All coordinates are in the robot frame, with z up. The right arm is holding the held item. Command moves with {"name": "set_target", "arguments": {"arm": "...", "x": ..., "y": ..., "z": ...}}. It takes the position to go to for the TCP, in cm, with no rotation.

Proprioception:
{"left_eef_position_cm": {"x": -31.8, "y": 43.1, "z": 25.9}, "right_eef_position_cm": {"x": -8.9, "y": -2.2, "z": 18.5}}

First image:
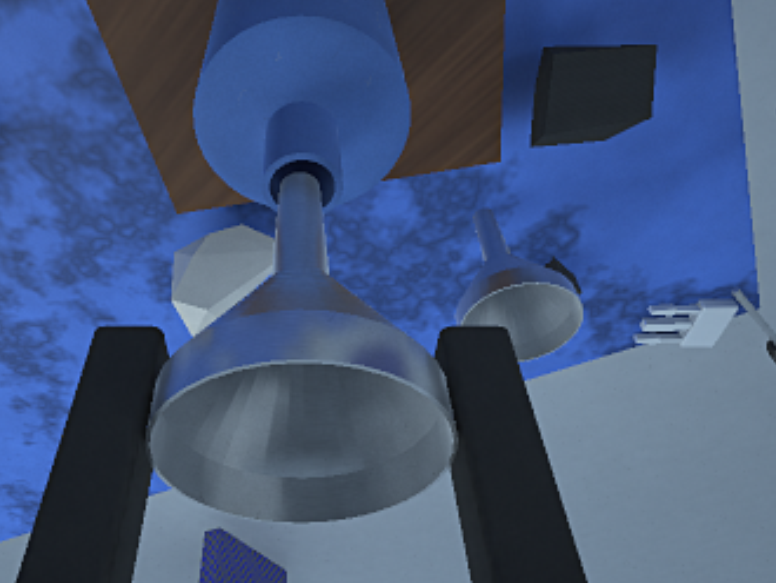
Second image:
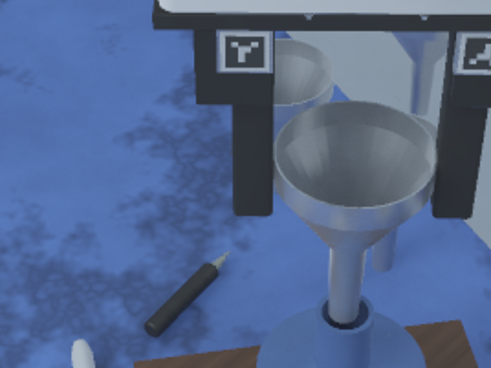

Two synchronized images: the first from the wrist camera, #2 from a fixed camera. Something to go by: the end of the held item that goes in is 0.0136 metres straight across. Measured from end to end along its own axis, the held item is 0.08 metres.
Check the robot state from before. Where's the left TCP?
{"x": -31.8, "y": 43.1, "z": 25.9}
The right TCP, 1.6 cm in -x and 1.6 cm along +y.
{"name": "set_target", "arguments": {"arm": "right", "x": -10.5, "y": -0.6, "z": 18.5}}
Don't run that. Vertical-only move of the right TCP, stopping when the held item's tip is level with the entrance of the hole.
{"name": "set_target", "arguments": {"arm": "right", "x": -8.9, "y": -2.2, "z": 18.5}}
